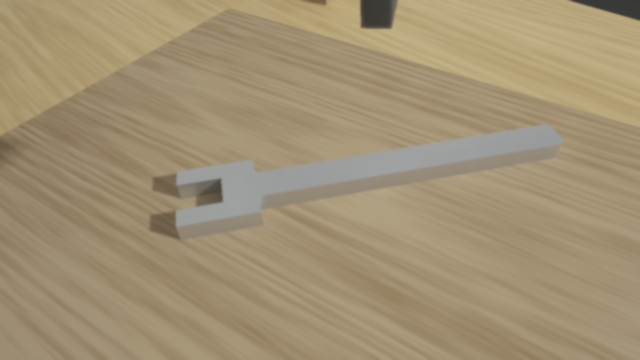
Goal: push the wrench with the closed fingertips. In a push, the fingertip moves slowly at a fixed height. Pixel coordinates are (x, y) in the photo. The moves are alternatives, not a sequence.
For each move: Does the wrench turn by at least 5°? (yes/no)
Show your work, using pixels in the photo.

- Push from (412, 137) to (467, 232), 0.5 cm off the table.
Center of mass: (360, 173)
Looking along the push, its line passes 4.3 cm left of the center of mass.
Pushing on the left turns it clockwise.
Answer: yes

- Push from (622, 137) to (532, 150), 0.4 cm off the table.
Center of mass: (360, 173)
The line of the push goes through the center of mass.
That leaves almost no lever to turn it.
Answer: no

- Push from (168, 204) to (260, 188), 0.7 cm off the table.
Center of mass: (360, 173)
The line of the push goes through the center of mass.
That leaves almost no lever to turn it.
Answer: no
